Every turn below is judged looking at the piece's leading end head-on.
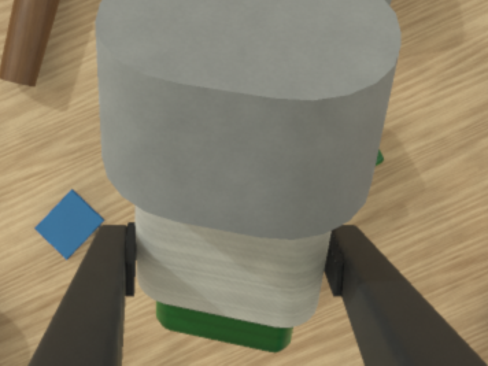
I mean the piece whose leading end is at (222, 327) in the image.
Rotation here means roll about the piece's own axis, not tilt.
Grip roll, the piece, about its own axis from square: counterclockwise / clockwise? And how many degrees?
14.1 degrees counterclockwise
